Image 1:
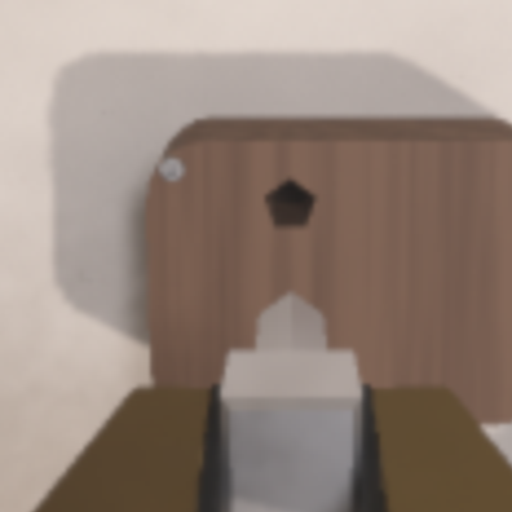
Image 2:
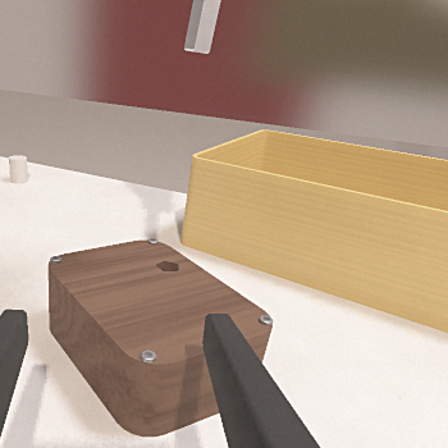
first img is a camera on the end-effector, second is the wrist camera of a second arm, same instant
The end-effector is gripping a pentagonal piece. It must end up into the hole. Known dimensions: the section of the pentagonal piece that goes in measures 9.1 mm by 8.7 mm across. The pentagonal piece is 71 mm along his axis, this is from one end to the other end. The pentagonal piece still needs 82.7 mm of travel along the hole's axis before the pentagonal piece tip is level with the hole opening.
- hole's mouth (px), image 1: (290, 204)
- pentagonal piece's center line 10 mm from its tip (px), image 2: (204, 18)
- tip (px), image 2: (197, 52)
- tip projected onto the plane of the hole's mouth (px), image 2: (169, 266)
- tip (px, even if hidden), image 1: (291, 323)
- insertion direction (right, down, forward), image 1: [0.00, -0.14, 0.99]
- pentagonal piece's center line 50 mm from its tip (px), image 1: (291, 411)
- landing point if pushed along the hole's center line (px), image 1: (289, 201)
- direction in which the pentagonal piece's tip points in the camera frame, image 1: [0.00, -0.03, 1.00]
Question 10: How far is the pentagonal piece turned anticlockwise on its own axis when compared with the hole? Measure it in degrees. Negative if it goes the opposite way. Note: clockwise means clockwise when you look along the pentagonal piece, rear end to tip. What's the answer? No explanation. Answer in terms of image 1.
0
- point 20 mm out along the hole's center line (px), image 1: (290, 227)
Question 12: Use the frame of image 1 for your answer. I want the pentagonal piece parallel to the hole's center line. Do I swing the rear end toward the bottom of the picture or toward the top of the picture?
down
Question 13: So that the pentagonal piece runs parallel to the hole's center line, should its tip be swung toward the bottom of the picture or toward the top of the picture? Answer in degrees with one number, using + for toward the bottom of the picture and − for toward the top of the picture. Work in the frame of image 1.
-6
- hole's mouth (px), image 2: (168, 266)
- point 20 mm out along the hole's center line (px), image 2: (173, 223)
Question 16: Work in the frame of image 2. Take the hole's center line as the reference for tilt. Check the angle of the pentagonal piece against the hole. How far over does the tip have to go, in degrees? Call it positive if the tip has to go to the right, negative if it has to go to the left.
+5°
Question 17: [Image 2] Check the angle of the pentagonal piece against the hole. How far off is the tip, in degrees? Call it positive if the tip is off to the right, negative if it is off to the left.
-5°
